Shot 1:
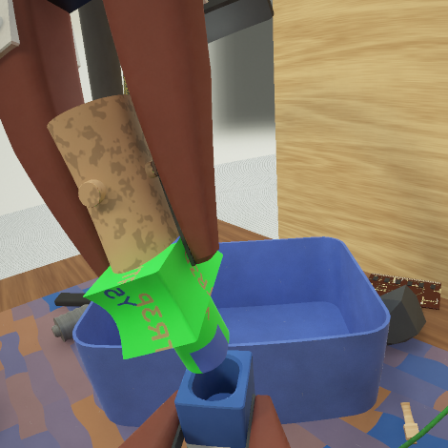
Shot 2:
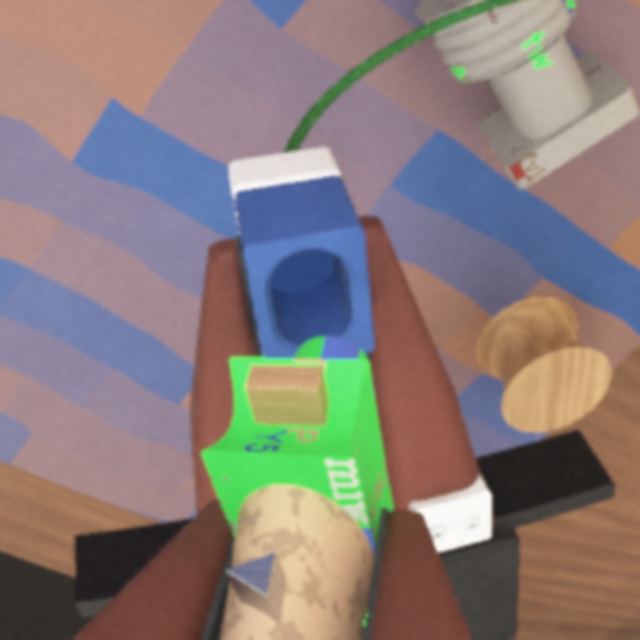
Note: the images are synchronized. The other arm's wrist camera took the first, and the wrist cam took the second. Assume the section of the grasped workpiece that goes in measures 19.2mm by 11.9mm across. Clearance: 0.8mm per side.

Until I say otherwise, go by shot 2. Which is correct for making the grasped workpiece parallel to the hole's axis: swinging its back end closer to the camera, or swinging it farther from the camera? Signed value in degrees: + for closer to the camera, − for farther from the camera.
0

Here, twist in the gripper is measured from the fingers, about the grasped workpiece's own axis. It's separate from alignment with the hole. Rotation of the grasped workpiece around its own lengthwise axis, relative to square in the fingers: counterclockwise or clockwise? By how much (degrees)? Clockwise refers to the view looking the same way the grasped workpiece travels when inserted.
counterclockwise, 2°

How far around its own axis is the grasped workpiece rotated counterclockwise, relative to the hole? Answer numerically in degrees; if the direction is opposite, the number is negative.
2

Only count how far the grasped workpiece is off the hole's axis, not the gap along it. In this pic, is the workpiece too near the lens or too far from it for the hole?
Too far

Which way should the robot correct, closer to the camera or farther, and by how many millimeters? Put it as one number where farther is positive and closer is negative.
-5.2 mm
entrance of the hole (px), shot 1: (215, 375)
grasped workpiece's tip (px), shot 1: (209, 350)
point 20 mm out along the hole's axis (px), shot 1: (208, 320)
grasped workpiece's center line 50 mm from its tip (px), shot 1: (121, 179)
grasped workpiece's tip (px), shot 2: (335, 377)
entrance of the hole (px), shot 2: (313, 303)
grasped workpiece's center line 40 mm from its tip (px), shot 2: (300, 592)
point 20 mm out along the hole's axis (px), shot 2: (337, 380)
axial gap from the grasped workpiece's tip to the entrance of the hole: 13.5 mm
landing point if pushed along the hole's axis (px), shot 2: (319, 326)
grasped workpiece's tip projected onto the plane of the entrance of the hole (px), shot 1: (214, 386)
